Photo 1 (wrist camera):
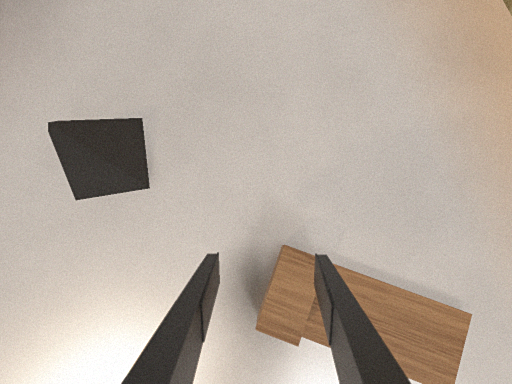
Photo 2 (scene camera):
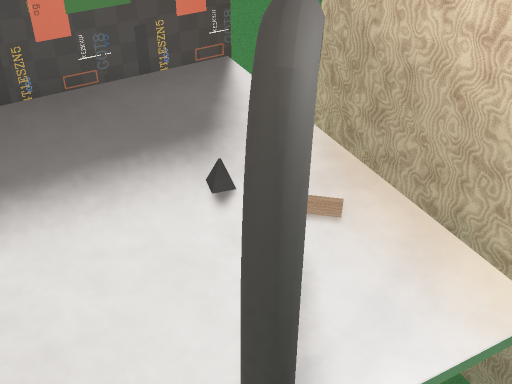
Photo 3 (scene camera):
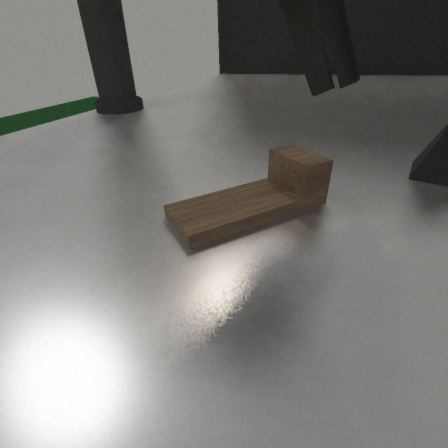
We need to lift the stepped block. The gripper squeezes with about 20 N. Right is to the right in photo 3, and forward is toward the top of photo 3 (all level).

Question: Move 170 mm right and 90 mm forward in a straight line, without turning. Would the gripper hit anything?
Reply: No
